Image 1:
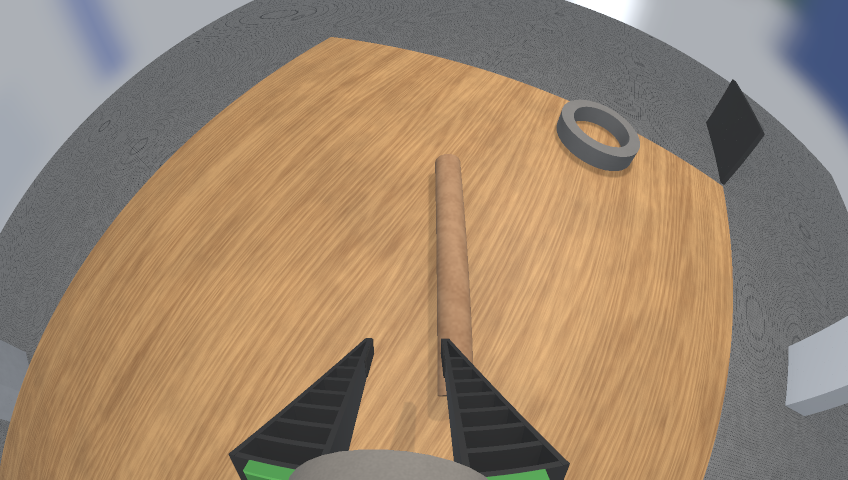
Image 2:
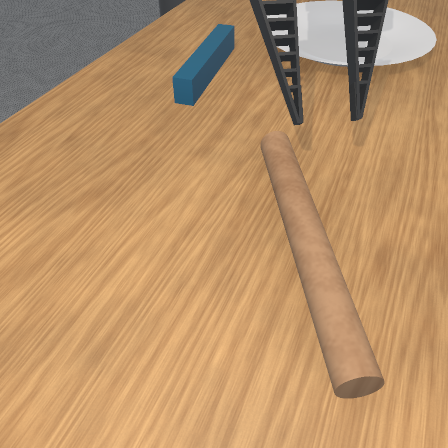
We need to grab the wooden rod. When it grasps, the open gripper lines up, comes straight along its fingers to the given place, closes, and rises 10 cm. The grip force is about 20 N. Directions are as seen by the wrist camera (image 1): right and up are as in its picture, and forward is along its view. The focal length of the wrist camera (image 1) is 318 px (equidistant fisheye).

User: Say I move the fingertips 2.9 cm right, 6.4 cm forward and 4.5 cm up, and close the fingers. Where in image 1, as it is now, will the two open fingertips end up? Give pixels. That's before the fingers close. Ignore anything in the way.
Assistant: [423, 261] and [474, 260]

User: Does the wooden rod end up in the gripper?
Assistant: Yes.

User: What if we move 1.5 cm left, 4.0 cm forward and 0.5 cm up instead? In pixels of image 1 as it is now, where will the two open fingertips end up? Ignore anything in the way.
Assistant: [361, 320] and [416, 321]

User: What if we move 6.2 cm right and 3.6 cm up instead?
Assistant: [481, 285] and [545, 283]

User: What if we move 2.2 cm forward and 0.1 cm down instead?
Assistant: [379, 336] and [439, 336]
